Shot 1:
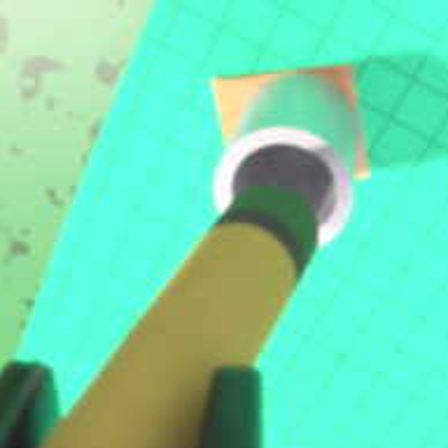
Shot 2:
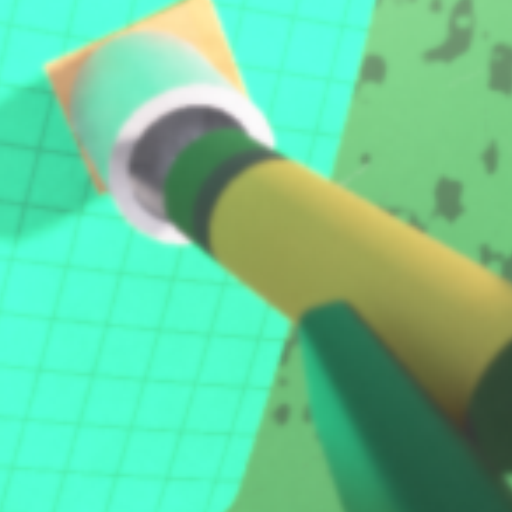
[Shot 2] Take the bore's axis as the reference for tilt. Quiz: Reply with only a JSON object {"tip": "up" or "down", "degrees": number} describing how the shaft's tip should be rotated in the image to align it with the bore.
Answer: {"tip": "up", "degrees": 1.8}
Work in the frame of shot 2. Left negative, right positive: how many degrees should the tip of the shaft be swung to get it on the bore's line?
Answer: 9.4°
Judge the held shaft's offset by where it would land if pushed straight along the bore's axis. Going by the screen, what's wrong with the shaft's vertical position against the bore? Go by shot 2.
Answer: It's high
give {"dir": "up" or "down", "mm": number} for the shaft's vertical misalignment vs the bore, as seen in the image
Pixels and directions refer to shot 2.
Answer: {"dir": "up", "mm": 1}
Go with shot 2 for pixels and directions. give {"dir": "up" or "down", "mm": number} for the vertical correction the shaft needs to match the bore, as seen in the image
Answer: {"dir": "down", "mm": 1}
